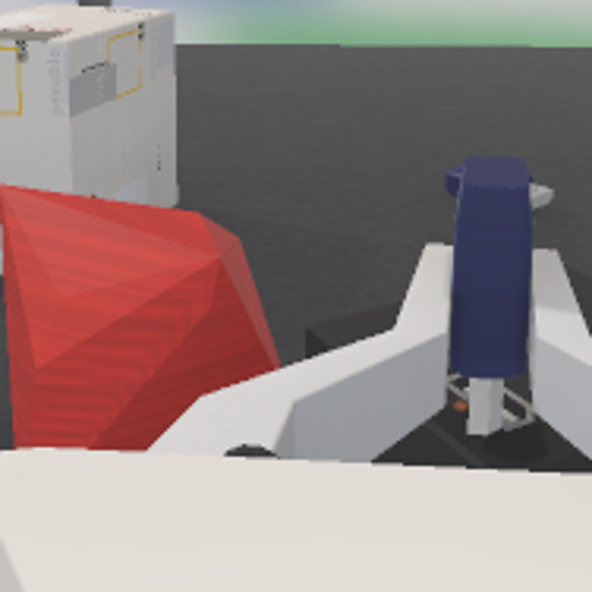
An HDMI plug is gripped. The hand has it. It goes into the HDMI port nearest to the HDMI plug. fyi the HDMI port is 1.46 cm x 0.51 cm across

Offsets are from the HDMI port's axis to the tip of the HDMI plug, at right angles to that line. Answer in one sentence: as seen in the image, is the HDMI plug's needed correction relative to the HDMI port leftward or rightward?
Its needed correction is rightward.

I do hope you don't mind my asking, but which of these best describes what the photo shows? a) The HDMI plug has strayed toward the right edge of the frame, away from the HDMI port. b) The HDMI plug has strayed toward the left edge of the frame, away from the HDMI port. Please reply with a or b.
b

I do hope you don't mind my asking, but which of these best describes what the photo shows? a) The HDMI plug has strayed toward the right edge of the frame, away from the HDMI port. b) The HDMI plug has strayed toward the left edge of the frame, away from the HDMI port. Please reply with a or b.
b

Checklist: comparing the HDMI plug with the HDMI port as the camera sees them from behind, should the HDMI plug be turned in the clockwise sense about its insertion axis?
No

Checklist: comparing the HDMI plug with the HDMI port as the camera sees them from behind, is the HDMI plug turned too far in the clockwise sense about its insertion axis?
Yes

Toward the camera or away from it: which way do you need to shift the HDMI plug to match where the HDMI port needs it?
Away

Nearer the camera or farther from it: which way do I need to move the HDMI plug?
Farther from it.

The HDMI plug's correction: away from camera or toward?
Away from the camera.
